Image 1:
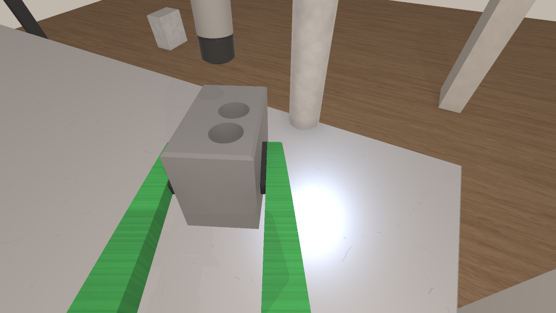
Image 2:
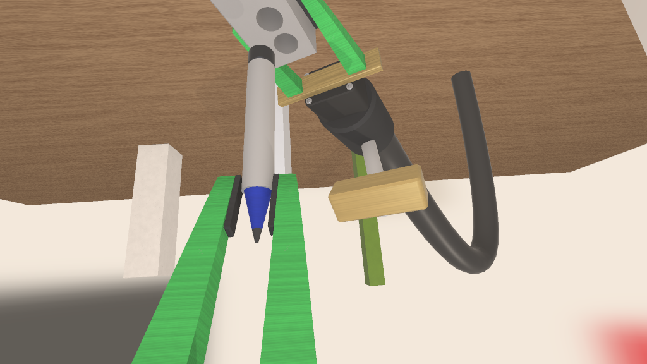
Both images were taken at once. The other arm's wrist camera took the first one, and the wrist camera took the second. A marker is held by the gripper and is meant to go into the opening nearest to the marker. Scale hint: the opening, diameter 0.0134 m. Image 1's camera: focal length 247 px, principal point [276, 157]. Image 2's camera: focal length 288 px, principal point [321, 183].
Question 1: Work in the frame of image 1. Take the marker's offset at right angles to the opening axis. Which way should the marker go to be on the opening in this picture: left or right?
right
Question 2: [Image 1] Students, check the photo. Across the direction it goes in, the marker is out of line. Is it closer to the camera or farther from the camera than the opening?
Farther
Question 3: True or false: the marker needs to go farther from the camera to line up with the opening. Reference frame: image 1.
False
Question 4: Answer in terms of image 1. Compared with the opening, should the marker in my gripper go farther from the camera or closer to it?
It should go closer to the camera.
